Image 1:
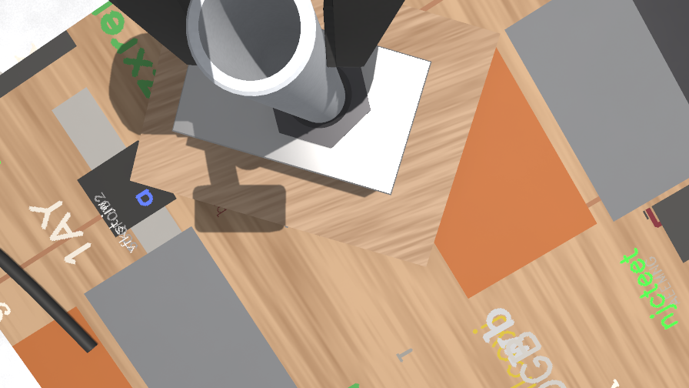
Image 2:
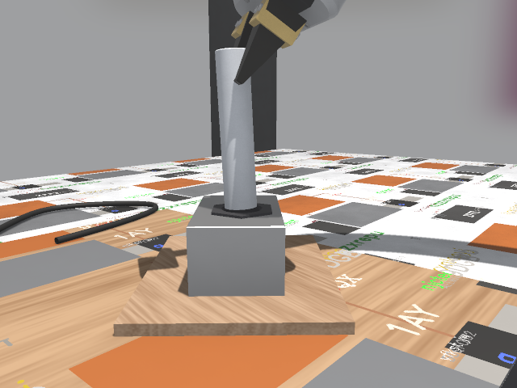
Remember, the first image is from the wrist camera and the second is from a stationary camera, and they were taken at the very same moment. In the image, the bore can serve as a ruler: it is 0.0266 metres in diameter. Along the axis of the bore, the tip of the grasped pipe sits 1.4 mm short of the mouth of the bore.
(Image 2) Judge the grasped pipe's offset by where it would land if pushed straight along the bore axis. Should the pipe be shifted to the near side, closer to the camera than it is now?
No
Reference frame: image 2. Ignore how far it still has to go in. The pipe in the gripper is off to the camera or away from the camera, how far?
To the camera, 0.7 mm.
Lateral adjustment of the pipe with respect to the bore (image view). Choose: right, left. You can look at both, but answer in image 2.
Right
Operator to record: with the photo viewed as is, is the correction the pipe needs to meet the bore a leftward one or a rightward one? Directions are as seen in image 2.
Rightward
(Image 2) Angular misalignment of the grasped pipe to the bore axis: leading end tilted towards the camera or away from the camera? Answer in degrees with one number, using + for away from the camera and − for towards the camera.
-1
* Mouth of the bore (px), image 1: [318, 94]
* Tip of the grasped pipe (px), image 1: [318, 96]
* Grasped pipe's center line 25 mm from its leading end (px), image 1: [311, 88]
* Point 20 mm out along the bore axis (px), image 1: [313, 86]
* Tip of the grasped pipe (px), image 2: [240, 206]
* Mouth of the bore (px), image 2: [242, 208]
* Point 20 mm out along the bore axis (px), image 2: [241, 180]
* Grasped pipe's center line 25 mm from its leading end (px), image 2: [238, 172]
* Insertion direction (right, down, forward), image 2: [0.00, 0.98, 0.20]
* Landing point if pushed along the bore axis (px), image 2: [240, 208]
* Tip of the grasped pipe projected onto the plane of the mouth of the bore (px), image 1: [319, 96]
